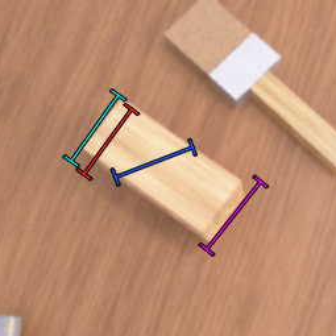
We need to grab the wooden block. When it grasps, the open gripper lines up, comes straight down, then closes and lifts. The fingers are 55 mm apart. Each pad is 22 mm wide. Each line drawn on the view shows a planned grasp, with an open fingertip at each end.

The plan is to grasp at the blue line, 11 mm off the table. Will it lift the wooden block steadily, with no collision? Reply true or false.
false
